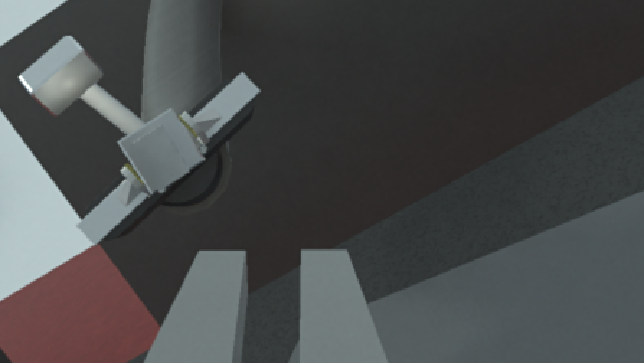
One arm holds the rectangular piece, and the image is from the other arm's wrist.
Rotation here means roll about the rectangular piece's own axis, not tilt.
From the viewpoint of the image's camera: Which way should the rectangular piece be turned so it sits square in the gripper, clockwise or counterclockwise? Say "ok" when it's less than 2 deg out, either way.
counterclockwise
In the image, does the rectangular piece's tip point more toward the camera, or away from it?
toward
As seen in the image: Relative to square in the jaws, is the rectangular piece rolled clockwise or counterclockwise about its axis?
clockwise
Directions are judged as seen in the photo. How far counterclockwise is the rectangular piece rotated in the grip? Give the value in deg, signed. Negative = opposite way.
-11
